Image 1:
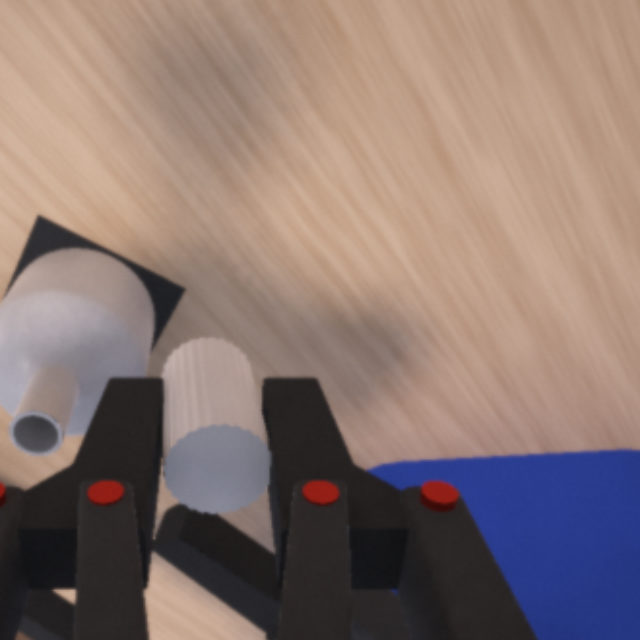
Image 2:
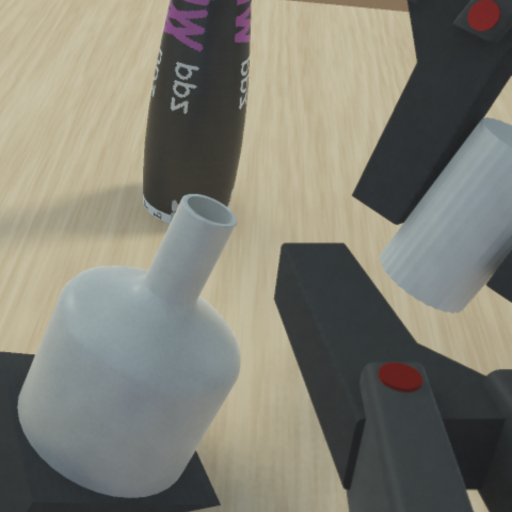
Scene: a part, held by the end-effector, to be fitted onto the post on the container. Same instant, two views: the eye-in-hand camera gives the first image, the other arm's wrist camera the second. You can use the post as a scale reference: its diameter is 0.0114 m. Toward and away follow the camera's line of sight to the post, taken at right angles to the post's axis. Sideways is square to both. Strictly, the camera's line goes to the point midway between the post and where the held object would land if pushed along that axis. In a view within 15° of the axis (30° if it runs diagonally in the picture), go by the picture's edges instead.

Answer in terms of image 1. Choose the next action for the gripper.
Swing the part's rear end 4° left, pivoting on its leading end. Shift the part 29.9 mm left and 25.4 mm to the far side. Then guide it straight on.
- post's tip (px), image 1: [35, 434]
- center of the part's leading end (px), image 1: [206, 377]
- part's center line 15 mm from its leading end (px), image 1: [212, 420]
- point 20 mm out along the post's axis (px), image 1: [11, 495]
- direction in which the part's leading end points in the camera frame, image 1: [-0.07, -0.50, 0.86]
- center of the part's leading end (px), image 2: [421, 280]
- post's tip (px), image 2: [210, 209]
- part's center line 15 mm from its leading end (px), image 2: [474, 214]
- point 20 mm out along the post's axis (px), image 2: [256, 116]
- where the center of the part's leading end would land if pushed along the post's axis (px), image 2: [403, 306]
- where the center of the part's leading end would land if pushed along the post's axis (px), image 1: [207, 362]
